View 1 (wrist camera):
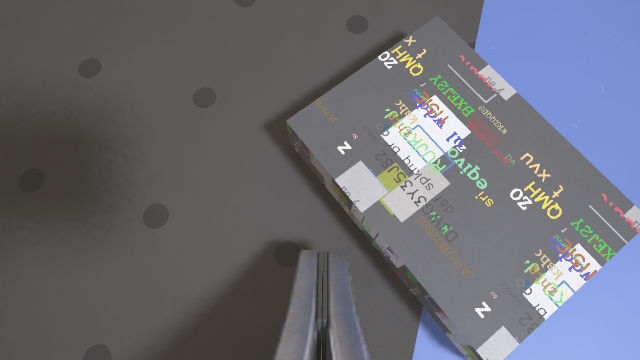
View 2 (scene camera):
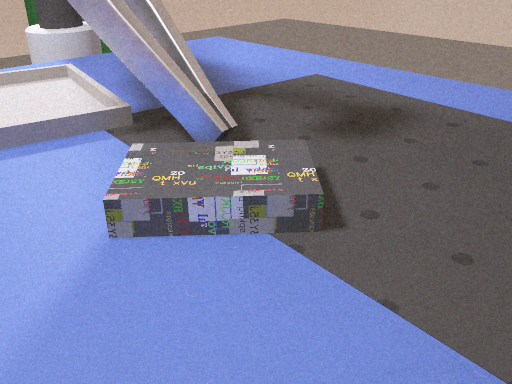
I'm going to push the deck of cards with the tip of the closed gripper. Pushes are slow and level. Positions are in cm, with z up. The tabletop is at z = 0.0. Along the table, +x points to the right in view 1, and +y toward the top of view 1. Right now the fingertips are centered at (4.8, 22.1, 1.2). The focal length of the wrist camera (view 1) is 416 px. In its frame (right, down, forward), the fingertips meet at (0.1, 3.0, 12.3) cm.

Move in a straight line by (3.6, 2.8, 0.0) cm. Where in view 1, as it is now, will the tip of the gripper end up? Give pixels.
(435, 189)

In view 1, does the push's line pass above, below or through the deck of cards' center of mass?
Through it

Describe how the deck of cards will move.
It slides along with almost no turn.

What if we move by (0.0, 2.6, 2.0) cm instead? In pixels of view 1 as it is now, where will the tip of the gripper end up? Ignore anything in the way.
(322, 174)

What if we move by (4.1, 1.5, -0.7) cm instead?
(448, 232)
